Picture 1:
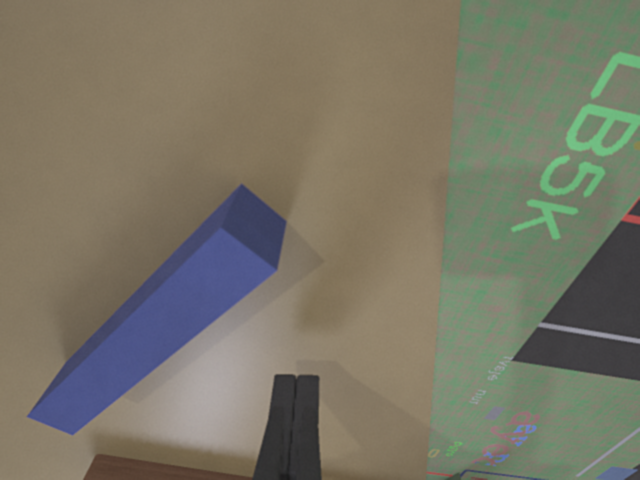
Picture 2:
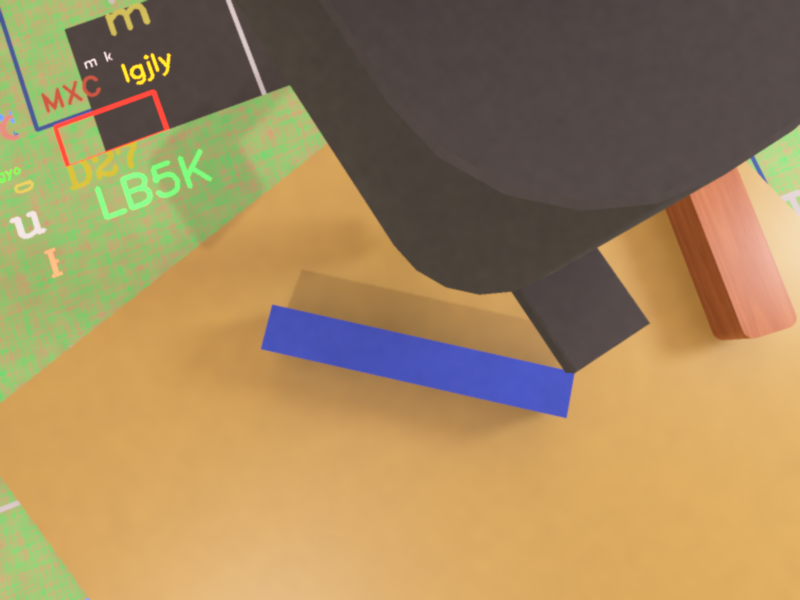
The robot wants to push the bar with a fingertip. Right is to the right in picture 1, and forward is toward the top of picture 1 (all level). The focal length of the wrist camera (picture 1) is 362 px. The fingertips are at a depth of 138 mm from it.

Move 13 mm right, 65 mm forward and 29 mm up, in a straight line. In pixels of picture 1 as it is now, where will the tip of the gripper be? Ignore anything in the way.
[336, 319]

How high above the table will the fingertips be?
42 mm

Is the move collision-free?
Yes
